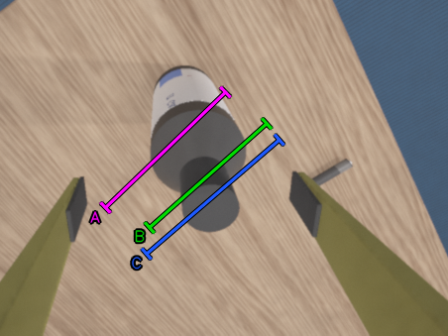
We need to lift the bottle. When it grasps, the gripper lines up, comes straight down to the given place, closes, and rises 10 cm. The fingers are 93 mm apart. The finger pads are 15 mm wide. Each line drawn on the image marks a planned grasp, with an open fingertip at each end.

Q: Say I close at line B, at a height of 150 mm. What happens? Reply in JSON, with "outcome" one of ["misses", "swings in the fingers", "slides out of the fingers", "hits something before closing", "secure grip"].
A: {"outcome": "secure grip"}
